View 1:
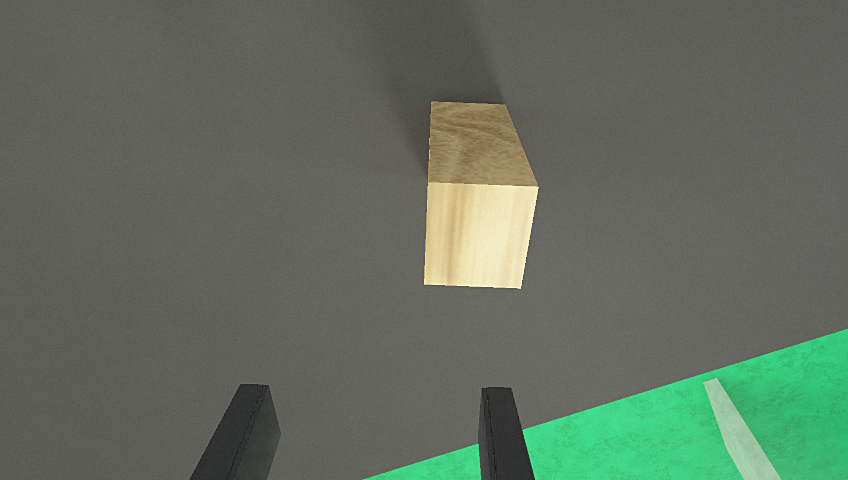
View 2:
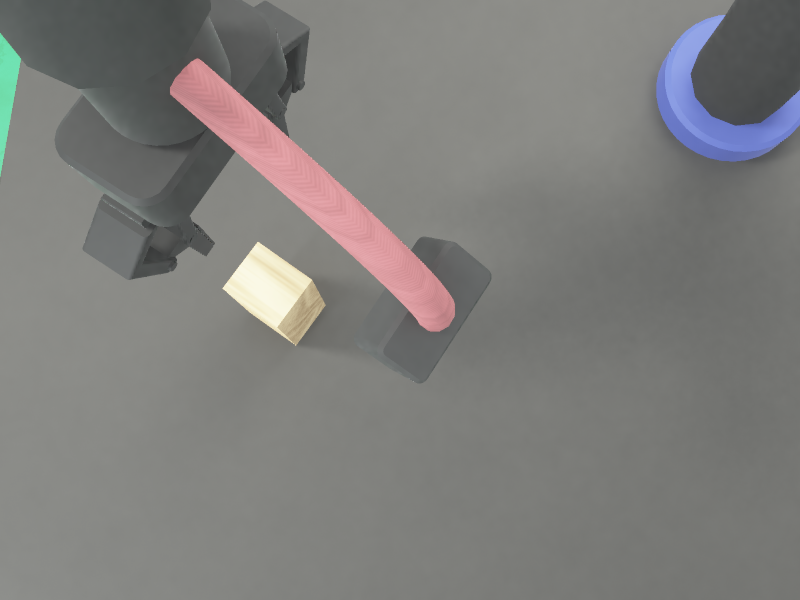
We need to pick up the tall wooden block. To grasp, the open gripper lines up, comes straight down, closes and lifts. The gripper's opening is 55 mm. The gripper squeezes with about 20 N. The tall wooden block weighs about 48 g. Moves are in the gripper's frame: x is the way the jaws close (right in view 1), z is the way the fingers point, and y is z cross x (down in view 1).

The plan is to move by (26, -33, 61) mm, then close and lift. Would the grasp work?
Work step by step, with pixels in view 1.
Open fingertips: (386, 198) and (549, 198)
Their height above the table: 50 mm
Way in: clear.
The fingers overlap it by 27 mm from their tips.
Width at the pads: 29 mm
Once gripped, the pads press on it head-on.
Weight: about 48 g
Center of mass: (470, 182), 0 mm horizontally from the middle of where it's gripped
The pads can hold that.
Answer: Yes
